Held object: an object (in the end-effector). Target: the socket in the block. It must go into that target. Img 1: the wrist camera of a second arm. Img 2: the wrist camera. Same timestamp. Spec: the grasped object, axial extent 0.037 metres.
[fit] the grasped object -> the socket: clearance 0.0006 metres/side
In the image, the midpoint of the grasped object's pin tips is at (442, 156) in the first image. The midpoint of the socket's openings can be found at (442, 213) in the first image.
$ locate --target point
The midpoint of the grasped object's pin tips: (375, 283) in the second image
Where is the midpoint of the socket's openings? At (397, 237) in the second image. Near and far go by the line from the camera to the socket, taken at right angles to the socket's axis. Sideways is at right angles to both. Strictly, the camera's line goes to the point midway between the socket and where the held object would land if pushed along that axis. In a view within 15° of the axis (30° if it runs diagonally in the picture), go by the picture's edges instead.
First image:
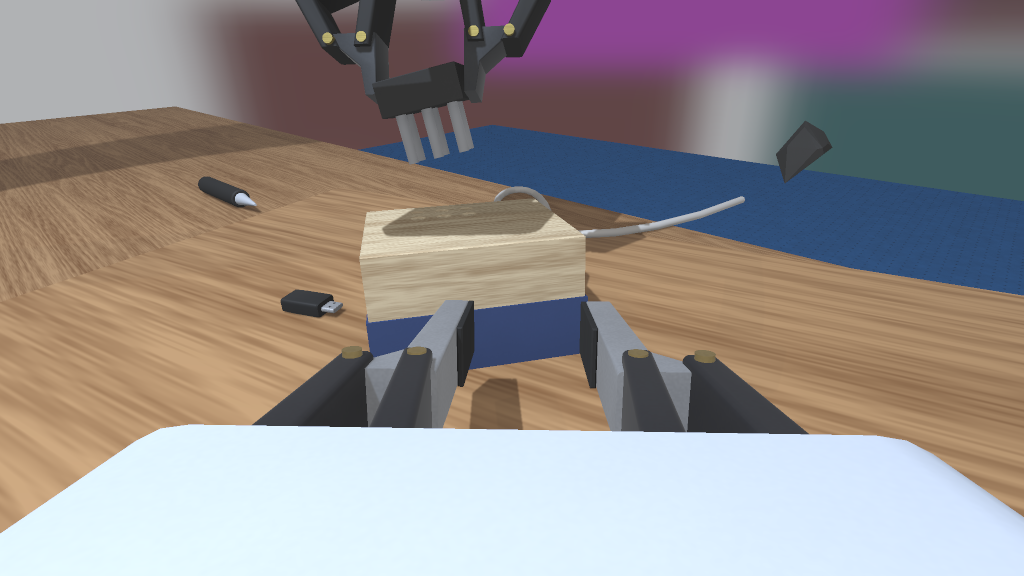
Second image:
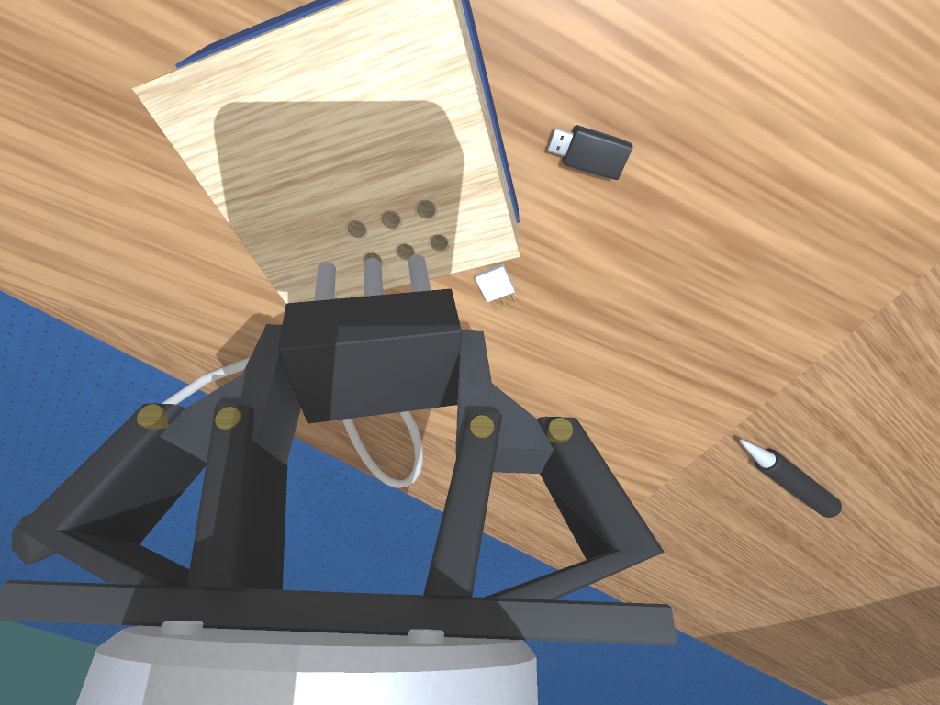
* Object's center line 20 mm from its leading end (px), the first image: (430, 112)
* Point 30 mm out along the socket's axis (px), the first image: (437, 150)
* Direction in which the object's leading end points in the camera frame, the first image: [0.23, 0.93, 0.29]
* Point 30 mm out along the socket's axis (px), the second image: (382, 291)
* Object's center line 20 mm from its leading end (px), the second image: (377, 331)
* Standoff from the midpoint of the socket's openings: 27.3 mm
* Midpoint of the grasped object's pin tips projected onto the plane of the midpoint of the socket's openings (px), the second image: (390, 235)
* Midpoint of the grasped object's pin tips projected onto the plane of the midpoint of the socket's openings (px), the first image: (446, 213)
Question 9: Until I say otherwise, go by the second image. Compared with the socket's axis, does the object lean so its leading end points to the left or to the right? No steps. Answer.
Left
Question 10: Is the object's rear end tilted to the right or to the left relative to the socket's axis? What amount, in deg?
12° right
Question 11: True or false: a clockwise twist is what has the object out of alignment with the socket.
True
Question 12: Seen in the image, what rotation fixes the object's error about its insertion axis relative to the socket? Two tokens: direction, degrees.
anticlockwise 18
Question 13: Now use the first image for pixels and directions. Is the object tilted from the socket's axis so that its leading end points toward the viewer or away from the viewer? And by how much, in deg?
5° toward
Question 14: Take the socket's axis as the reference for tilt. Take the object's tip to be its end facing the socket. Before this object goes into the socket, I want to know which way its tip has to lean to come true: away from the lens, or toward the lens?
Away from the lens
